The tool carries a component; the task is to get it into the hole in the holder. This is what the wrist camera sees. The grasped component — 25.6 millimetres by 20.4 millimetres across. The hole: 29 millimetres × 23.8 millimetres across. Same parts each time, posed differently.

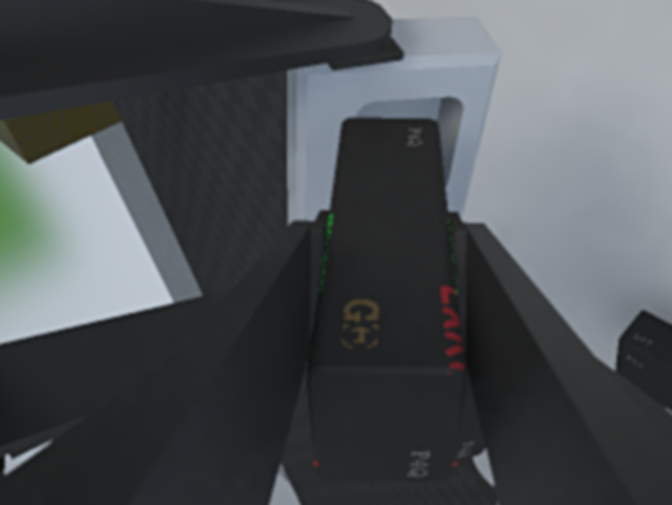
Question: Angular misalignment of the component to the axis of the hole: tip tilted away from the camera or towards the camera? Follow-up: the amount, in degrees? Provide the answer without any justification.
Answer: 11 degrees away
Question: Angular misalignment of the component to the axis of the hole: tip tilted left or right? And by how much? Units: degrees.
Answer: 12 degrees right
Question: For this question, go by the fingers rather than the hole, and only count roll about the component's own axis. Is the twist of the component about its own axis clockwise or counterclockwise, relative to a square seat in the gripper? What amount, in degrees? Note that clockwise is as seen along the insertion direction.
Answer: 0 degrees
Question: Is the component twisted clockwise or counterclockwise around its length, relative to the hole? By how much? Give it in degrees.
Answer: 4 degrees counterclockwise
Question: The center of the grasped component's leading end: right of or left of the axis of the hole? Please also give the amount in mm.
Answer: 4.3 mm left
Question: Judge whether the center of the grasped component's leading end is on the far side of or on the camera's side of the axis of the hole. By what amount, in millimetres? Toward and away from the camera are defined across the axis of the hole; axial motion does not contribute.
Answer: 1.3 mm to the camera's side
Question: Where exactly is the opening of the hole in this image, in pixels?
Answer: [405, 152]

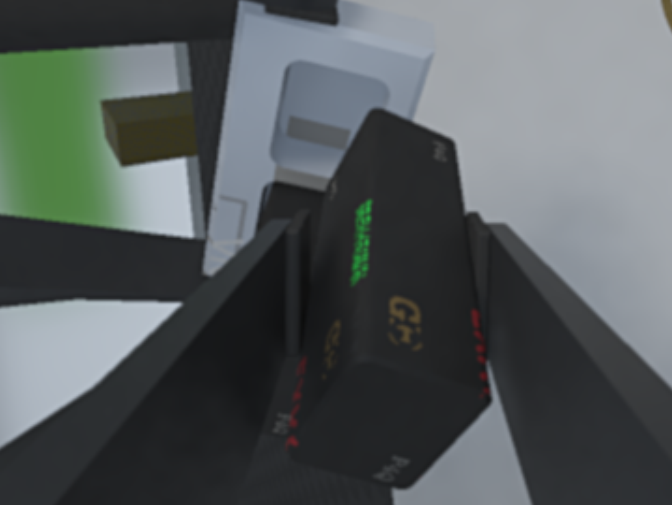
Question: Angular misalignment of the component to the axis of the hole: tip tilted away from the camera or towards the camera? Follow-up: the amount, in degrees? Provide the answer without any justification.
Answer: 1 degree towards
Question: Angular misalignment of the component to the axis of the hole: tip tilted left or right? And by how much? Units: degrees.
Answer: 2 degrees left
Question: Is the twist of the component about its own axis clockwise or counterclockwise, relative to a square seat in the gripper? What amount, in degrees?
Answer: 26 degrees clockwise
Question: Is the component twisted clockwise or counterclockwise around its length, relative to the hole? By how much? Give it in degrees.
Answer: 12 degrees clockwise
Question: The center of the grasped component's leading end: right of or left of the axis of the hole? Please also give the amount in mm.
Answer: 14.8 mm right
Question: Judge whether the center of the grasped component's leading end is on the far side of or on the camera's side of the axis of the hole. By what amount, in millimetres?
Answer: 0.7 mm to the far side
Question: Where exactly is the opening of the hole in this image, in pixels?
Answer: [327, 125]

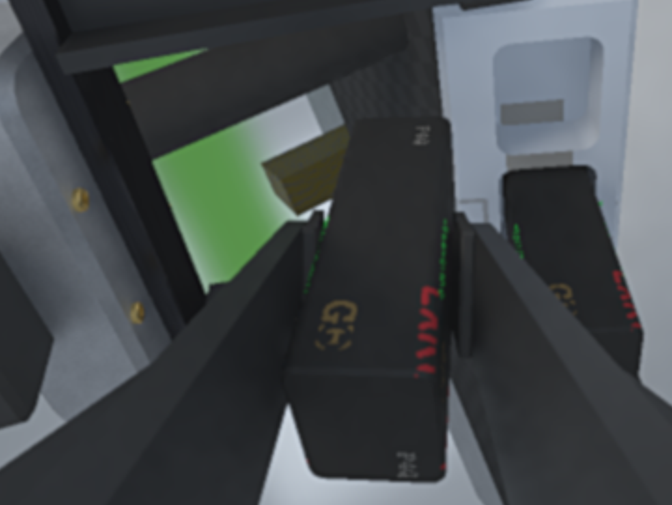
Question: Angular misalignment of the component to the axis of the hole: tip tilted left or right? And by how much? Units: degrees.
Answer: 3 degrees right
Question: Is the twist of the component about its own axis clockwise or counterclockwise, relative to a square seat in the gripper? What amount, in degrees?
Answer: 7 degrees counterclockwise
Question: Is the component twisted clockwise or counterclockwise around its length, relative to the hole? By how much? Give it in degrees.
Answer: 2 degrees clockwise
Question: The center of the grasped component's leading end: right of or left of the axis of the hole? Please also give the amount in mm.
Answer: 32.3 mm left
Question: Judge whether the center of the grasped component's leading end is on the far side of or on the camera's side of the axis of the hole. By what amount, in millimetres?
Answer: 3.5 mm to the far side
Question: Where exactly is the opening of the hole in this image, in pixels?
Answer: [547, 99]

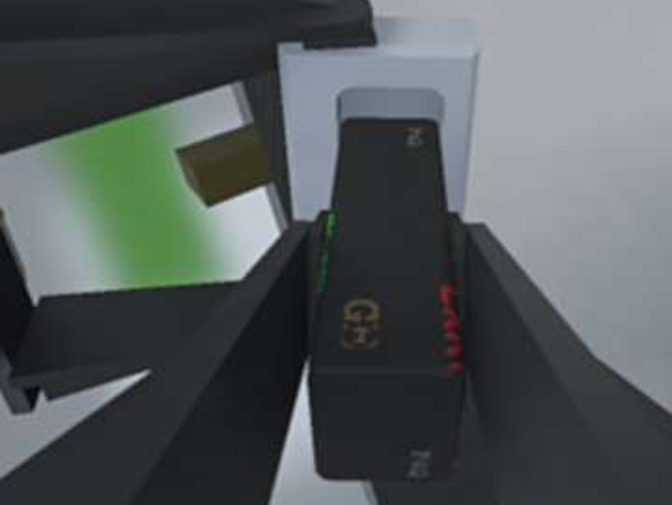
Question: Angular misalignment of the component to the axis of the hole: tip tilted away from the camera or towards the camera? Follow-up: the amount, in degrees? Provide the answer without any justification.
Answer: 0 degrees
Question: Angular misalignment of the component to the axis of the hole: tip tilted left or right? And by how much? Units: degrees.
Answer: 0 degrees
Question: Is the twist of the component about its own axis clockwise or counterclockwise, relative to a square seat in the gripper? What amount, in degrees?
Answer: 0 degrees
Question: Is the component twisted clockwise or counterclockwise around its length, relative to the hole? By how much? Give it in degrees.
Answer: 0 degrees
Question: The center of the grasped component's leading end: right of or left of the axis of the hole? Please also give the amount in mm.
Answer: 0.0 mm
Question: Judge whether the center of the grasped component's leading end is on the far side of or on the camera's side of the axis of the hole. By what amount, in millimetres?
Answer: 0.0 mm
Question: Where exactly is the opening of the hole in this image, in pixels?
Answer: [389, 144]

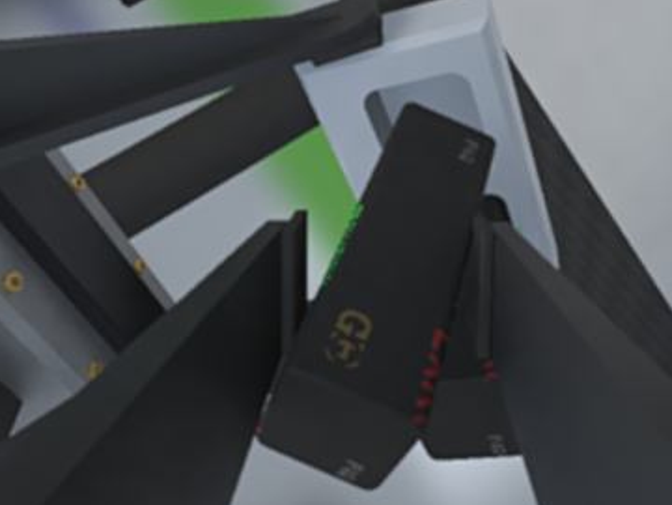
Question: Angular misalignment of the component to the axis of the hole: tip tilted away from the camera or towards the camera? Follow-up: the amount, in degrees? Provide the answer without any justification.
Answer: 4 degrees towards
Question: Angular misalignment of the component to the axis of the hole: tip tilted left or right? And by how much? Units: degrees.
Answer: 8 degrees right
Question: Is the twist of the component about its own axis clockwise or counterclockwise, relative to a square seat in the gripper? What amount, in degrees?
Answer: 17 degrees clockwise
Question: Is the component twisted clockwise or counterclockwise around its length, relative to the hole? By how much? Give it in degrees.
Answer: 37 degrees clockwise
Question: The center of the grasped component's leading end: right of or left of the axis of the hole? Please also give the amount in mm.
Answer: 0.9 mm right
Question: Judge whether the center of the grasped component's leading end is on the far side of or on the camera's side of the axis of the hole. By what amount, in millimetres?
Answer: 0.2 mm to the far side
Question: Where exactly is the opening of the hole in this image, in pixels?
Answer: [430, 136]

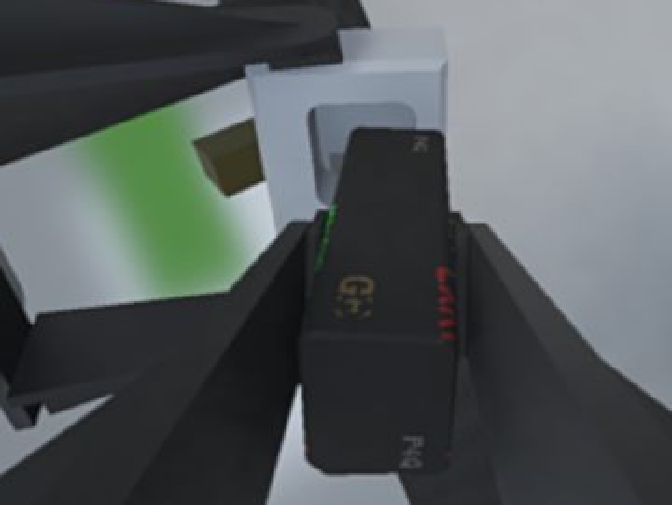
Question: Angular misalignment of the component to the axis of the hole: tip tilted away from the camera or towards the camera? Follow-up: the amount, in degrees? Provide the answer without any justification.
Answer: 8 degrees away
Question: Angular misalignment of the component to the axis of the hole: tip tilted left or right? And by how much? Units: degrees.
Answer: 3 degrees right
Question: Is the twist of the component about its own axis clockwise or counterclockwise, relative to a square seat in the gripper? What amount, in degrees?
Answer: 0 degrees
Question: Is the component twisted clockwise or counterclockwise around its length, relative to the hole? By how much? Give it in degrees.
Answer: 3 degrees clockwise
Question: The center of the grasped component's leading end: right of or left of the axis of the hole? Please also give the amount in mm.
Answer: 7.4 mm right
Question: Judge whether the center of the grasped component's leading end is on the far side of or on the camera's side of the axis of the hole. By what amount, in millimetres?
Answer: 0.4 mm to the far side
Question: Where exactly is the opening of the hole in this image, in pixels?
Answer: [364, 157]

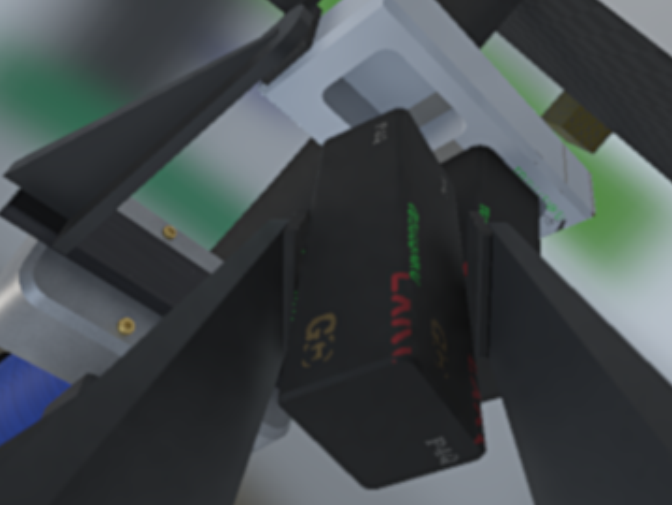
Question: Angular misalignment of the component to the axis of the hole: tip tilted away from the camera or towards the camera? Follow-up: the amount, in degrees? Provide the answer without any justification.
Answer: 10 degrees away
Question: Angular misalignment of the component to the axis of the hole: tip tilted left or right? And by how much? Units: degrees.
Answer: 7 degrees left
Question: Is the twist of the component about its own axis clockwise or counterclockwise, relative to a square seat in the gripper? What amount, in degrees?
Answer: 29 degrees counterclockwise
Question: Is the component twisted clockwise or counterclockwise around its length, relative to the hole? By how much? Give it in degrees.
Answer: 14 degrees clockwise
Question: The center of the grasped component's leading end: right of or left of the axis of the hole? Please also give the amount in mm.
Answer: 2.0 mm right
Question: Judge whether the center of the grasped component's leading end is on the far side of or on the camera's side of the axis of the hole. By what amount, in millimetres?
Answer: 1.6 mm to the far side
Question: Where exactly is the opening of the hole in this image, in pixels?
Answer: [393, 111]

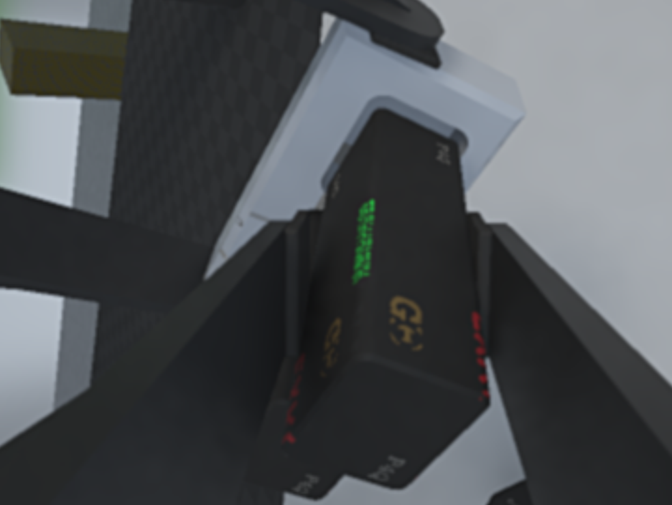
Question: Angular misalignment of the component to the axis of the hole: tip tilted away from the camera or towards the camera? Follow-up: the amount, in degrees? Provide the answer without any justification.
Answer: 0 degrees
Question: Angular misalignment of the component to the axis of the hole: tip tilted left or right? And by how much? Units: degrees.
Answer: 0 degrees
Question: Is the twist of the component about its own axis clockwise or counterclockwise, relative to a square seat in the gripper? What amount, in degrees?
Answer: 28 degrees clockwise
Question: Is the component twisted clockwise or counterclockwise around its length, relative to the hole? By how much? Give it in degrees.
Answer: 0 degrees
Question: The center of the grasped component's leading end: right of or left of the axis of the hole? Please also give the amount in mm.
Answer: 0.3 mm left
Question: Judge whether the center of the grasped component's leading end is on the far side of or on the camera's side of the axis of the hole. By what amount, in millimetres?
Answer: 0.6 mm to the far side
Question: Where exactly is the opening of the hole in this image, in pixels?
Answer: [393, 164]
